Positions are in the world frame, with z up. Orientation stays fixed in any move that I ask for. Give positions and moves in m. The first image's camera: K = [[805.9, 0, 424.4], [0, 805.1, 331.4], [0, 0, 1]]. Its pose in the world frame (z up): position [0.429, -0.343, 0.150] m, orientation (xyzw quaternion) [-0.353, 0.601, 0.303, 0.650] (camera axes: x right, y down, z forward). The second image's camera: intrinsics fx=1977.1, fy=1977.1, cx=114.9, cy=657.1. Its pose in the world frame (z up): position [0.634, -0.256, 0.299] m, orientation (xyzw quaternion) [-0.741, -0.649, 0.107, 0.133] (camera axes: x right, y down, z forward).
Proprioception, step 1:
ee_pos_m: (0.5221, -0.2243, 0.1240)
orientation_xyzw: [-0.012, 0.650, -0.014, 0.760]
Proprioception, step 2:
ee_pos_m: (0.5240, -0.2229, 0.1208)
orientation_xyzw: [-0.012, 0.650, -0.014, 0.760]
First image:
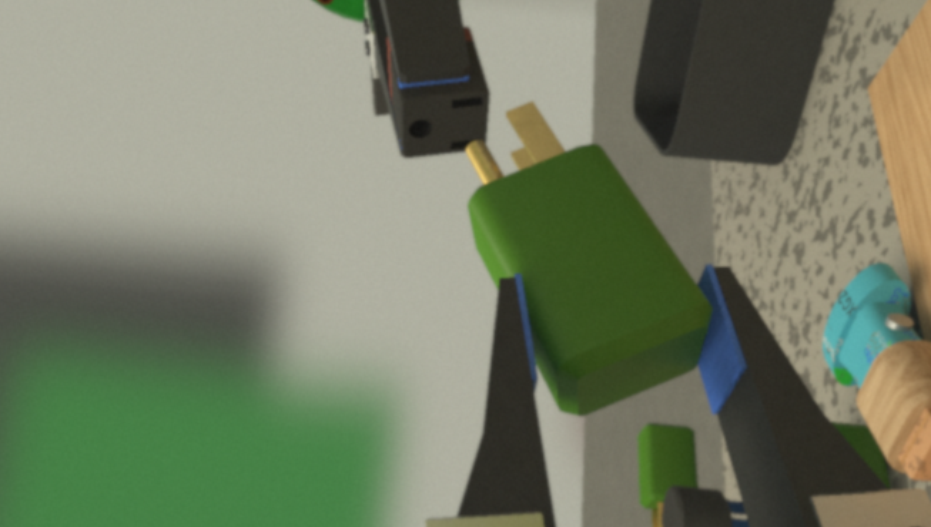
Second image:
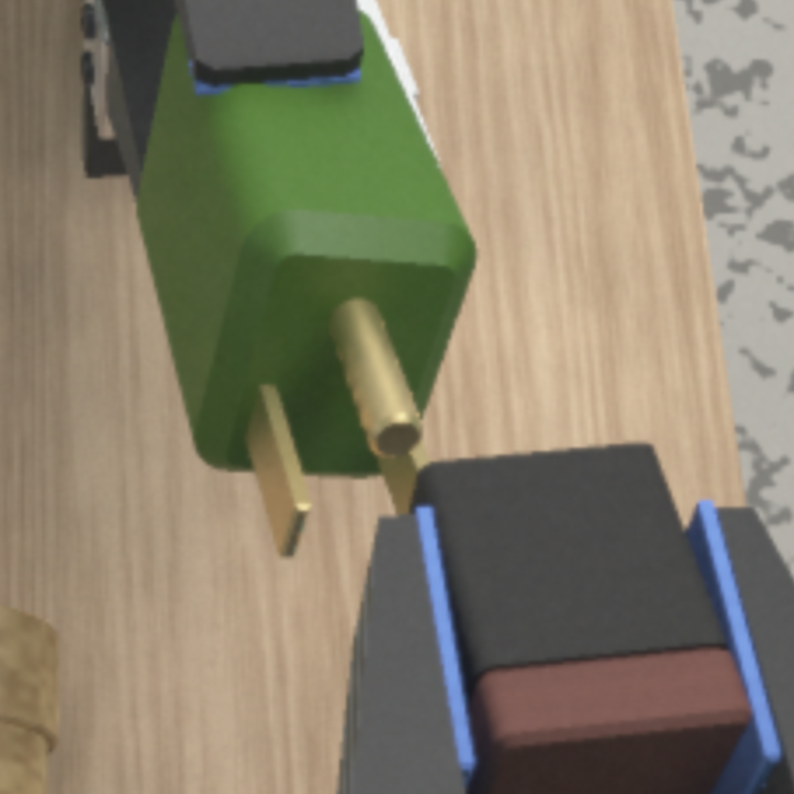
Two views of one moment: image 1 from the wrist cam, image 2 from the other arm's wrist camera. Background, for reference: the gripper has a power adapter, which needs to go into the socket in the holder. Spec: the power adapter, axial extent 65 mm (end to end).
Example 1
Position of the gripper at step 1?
(0.5221, -0.2243, 0.1240)
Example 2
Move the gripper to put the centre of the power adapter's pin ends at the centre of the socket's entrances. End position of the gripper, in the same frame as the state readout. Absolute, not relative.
(0.5342, -0.2158, 0.1333)
